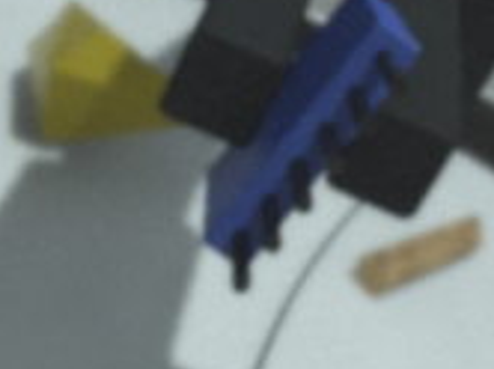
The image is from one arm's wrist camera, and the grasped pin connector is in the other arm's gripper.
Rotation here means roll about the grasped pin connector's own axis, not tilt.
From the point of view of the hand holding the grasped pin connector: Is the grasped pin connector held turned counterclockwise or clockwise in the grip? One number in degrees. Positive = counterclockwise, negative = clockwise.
13
